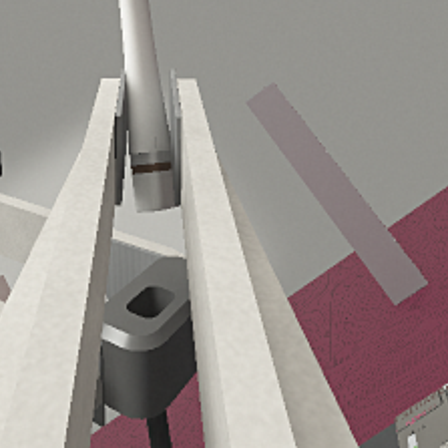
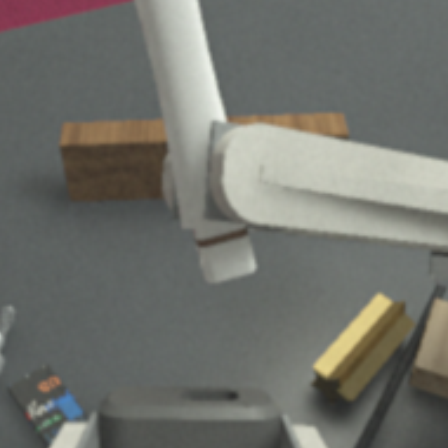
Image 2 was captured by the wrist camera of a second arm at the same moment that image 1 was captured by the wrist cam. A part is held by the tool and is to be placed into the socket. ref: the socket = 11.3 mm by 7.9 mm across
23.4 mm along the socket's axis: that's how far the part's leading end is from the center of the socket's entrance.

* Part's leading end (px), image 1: (157, 209)
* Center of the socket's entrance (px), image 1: (151, 301)
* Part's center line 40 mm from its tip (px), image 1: (136, 22)
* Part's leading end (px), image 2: (229, 272)
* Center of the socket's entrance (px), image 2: (209, 395)
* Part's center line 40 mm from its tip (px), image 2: (180, 62)
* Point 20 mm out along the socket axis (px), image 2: (211, 292)
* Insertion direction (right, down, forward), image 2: [-0.01, 0.99, 0.14]
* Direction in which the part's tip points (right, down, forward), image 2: [0.24, 0.88, 0.41]
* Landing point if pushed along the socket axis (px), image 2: (227, 389)
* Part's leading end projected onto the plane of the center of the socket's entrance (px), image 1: (160, 317)
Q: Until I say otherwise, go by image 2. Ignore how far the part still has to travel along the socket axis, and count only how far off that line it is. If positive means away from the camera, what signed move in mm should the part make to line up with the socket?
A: -4.9 mm
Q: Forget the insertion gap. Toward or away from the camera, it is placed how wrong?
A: Too far away from the camera
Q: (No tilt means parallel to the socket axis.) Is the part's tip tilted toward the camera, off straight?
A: No.
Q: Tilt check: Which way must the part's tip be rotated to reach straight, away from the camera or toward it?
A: The tip must be rotated 17° toward the camera.
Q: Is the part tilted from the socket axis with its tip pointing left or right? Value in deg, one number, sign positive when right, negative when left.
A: 13
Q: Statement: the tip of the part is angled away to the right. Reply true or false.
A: true
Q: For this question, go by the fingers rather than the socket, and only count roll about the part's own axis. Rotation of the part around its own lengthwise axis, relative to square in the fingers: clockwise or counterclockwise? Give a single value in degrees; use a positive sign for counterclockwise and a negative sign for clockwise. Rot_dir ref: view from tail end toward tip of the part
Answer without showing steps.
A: -30
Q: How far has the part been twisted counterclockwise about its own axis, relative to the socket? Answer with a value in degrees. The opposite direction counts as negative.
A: 6
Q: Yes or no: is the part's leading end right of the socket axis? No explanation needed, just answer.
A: Yes
